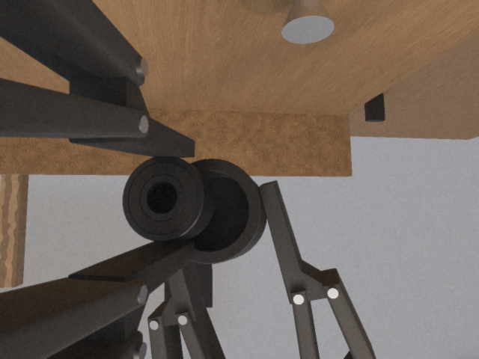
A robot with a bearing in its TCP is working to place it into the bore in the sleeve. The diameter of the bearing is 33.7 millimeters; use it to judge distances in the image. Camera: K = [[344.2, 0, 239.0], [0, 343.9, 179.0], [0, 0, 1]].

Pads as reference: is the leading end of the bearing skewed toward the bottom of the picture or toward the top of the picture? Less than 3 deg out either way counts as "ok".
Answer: down
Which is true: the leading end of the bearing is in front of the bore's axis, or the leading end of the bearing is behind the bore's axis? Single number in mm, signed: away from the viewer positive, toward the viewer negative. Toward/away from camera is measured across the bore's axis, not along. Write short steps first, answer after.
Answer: Leading end at [177, 201], bore at [208, 210]
Gap along the axis ≈ 1.6 mm
Pushed straight in, it lands at [179, 202]
Its miss has a component of 30.5 px away from the viewer
Scale that way ≈ 2.2 px/mm
Offset = 30.5 / 2.2 = 13.9 mm
Answer: 13.9
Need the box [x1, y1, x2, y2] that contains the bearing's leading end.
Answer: [141, 164, 215, 241]
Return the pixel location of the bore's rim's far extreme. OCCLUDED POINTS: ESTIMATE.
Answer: [172, 200]
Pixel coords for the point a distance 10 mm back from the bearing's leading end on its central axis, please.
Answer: [168, 199]
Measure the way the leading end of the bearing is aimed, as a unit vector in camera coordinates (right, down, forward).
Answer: [0.20, 0.16, 0.97]
